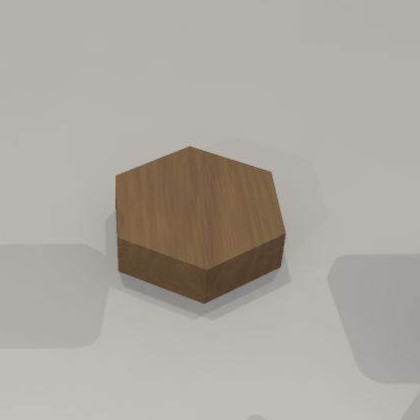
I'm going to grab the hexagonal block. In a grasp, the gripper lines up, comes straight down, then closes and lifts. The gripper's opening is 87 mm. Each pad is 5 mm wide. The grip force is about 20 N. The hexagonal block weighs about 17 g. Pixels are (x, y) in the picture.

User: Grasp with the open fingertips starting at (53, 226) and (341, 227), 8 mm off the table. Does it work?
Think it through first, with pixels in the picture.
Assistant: Way in: clear.
The fingers overlap it by 6 mm from their tips.
Width at the pads: 48 mm
Once gripped, the pads press on it head-on.
Weight: about 17 g
Center of mass: (196, 220), 4 mm horizontally from the middle of where it's gripped
The pads can hold that.
Answer: Yes
